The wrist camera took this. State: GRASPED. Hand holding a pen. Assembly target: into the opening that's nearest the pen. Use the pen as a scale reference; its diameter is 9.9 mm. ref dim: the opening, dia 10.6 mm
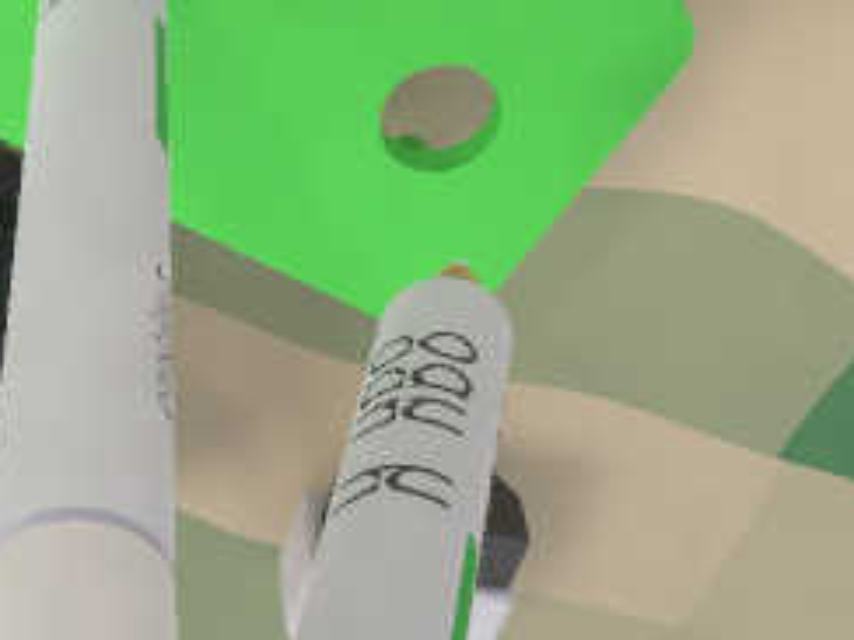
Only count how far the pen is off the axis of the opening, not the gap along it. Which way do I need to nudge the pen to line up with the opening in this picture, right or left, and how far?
Right, 1.0 mm

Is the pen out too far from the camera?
Yes

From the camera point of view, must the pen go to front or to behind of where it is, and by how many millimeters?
To front, 2.5 mm

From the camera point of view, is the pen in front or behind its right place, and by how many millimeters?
Behind, 2.5 mm

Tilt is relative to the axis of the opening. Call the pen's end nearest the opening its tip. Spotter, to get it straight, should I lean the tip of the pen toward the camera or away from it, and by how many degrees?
Toward the camera, 11°

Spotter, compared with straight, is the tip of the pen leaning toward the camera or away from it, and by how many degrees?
Away from the camera, 11°

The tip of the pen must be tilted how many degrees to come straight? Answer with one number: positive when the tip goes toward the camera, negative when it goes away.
+11°

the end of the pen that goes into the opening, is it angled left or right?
right

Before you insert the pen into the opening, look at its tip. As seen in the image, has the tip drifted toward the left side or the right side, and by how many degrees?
The right side, 11 degrees

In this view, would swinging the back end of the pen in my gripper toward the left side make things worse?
Yes
